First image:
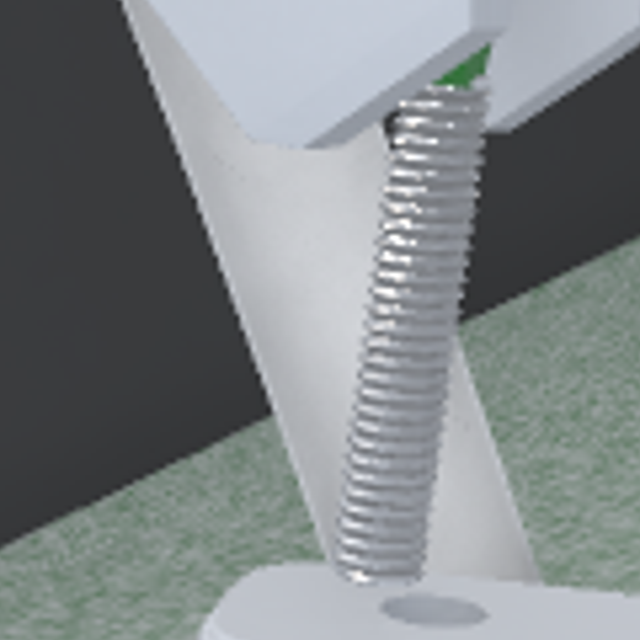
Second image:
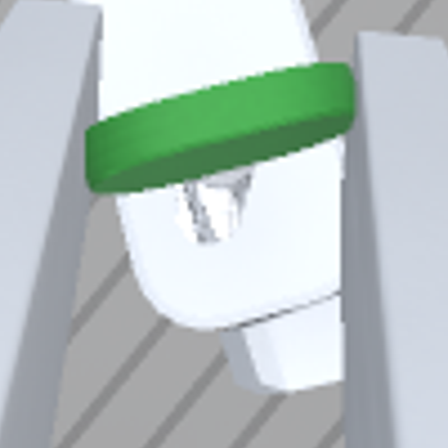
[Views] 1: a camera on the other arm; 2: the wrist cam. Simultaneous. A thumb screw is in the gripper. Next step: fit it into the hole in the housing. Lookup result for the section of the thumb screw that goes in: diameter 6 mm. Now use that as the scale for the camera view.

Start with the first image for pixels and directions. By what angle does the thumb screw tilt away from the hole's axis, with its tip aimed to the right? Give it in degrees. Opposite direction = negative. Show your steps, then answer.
Tip at [376, 571]
30 mm back along its center line: [443, 99]
If it were straight, that would be at [405, 92]
The difference has a component of 38.7 px to the right
At about 16.45 px/mm, that's 38.7 / 16.45 = 2.4 mm
Its tail end leans asin(2.4 / 30) = 5° that way, so its tip points to the left
Answer: -5
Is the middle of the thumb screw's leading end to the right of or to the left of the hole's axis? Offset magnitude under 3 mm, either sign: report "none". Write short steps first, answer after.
Tip at [376, 571], hole at [433, 611]
Gap along the axis ≈ 1.6 mm
Pushed straight in, it lands at [374, 597]
Its miss has a component of 59.8 px to the left
Scale that way ≈ 16.2 px/mm
Offset = 59.8 / 16.2 = 3.7 mm
Answer: left
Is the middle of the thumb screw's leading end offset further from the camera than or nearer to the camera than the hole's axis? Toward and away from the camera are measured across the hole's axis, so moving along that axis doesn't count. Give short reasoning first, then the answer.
Tip at [376, 571], hole at [433, 611]
Gap along the axis ≈ 1.6 mm
Pushed straight in, it lands at [374, 597]
Its miss has a component of 9.0 px further from the camera
Scale that way ≈ 4.65 px/mm
Offset = 9.0 / 4.65 = 1.9 mm
Answer: further
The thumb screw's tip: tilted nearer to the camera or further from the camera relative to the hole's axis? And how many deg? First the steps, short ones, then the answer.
If it were straight, the thumb screw would be seen about 74° from end-on
It's seen about 71° from end-on
Its tail end leans 74 - 71 = 3° nearer to the camera, so its tip points further from the camera
Answer: 3° further
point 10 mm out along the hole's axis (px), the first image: [443, 450]
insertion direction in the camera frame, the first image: [-0.06, 1.00, 0.08]
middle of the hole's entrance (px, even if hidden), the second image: [212, 162]
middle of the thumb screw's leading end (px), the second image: [207, 210]
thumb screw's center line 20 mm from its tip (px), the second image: [214, 173]
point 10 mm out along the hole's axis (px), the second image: [212, 154]
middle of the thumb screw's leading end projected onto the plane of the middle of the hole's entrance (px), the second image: [207, 211]
